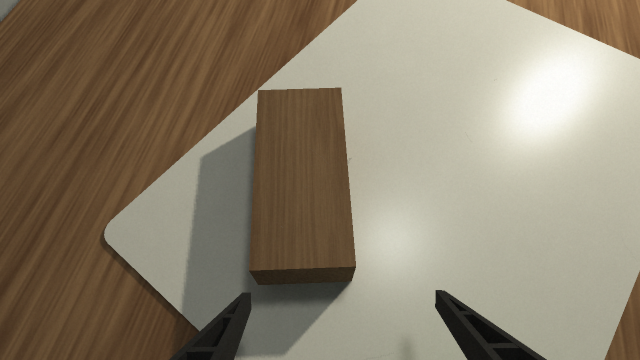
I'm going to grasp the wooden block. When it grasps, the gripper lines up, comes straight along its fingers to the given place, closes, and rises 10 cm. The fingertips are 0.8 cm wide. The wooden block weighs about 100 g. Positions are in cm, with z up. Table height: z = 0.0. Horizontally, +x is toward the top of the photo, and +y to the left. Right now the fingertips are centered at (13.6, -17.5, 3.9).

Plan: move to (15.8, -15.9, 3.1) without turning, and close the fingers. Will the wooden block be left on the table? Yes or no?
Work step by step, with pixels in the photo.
Open fingertips: (224, 256) and (390, 254)
Their height above the table: 3.1 cm
Way in: clear.
The fingers overlap it by 0.3 cm from their tips.
Width at the pads: 5.0 cm
Once gripped, the pads press on it head-on.
Weight: about 100 g
Center of mass: (302, 180)
The pads can hold that.
Answer: No
